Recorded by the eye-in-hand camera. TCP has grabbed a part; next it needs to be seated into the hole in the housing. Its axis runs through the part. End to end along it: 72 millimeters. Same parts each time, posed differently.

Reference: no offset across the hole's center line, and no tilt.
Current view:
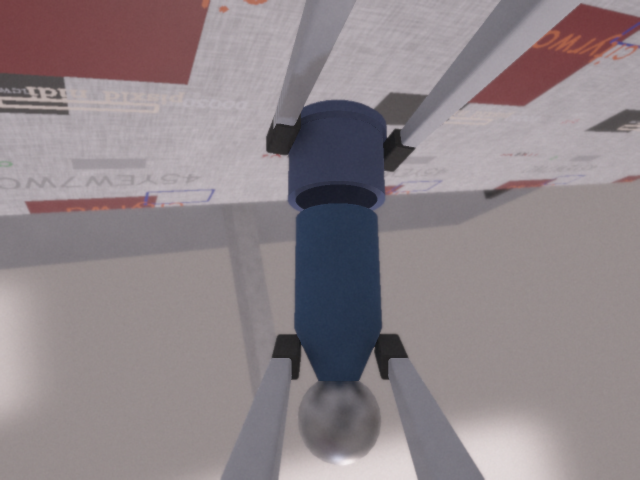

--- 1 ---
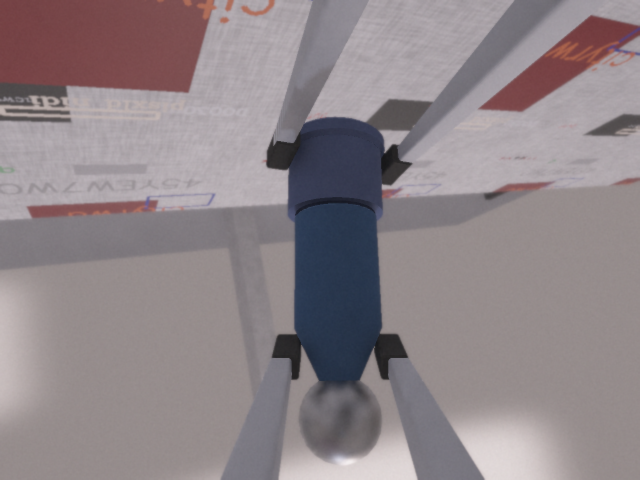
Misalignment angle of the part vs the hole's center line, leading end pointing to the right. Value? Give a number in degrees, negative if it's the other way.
-1
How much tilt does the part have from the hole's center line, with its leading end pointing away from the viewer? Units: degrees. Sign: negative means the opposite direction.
1
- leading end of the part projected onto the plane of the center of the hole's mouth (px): x=335, y=211

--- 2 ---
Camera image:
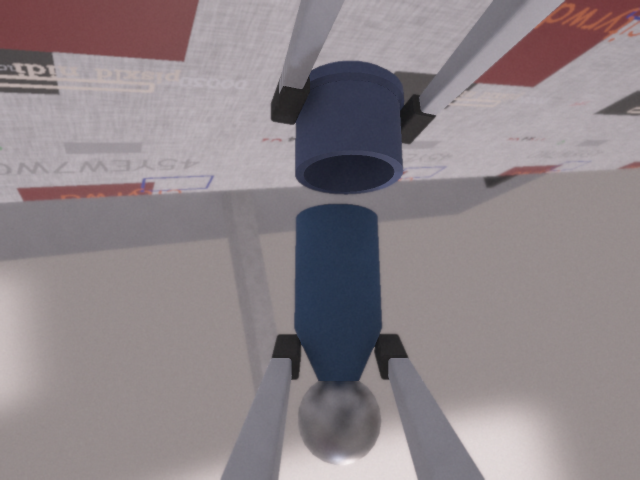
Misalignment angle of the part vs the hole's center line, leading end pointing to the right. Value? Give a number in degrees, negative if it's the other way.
0
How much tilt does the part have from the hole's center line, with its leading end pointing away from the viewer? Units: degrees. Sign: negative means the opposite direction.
1
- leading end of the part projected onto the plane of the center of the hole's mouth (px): x=336, y=193

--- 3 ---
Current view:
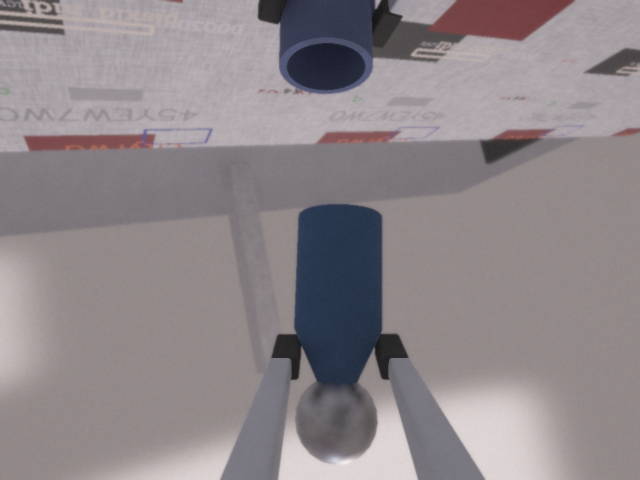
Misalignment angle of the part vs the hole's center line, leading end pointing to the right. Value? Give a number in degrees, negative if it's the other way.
2
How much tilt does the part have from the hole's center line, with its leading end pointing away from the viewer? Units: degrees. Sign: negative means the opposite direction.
-1
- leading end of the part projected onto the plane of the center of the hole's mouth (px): x=338, y=70
